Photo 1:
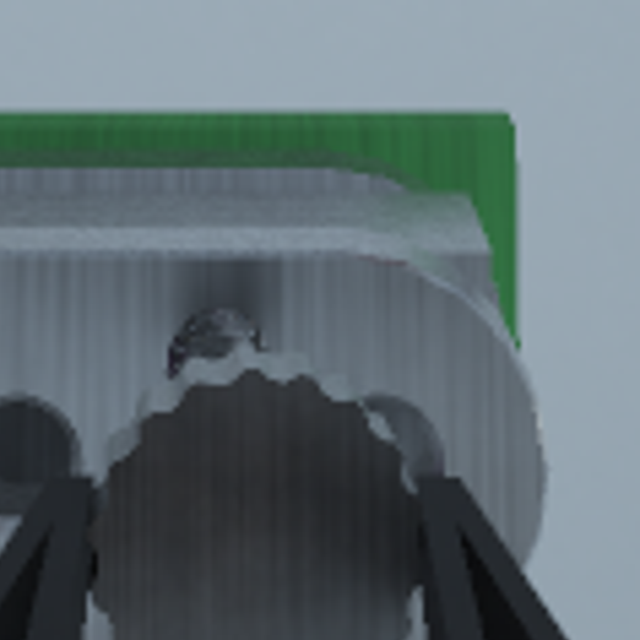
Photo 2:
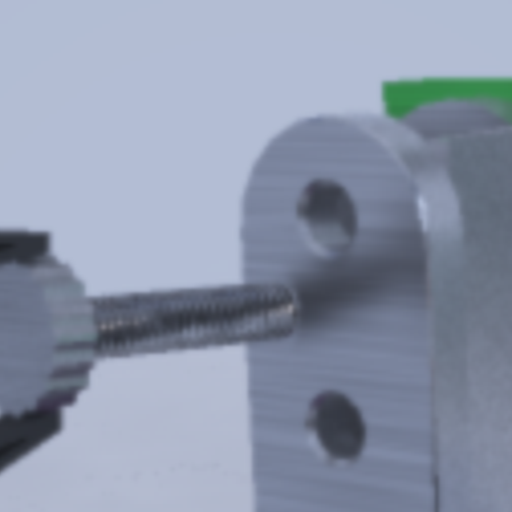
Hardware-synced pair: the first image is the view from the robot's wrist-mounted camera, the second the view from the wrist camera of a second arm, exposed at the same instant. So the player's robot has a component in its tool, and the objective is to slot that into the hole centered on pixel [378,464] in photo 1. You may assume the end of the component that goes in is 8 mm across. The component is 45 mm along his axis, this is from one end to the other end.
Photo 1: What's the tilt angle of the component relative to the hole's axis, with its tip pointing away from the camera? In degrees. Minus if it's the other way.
5
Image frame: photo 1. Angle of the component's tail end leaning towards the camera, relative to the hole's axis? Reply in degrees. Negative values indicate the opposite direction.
5
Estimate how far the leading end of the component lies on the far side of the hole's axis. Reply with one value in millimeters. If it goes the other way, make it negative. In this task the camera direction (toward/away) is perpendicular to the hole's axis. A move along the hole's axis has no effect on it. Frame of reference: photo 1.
-8.6
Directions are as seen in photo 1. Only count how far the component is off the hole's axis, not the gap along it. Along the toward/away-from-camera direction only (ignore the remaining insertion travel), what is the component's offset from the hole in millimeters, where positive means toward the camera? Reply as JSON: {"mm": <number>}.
{"mm": 8.6}
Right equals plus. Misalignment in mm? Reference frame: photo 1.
-12.1 mm
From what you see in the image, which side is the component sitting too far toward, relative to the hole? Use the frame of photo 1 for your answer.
The left
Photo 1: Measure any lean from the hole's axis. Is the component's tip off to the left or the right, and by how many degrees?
The left, 4°
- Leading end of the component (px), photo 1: (216, 362)
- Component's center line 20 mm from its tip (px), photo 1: (232, 432)
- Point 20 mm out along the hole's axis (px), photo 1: (395, 576)
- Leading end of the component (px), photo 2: (280, 310)
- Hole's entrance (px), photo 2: (326, 218)
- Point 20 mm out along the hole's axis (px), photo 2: (221, 236)
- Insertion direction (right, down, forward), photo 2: [0.67, -0.17, 0.73]
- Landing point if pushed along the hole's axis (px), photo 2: (285, 309)
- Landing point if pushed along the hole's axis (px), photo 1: (216, 357)
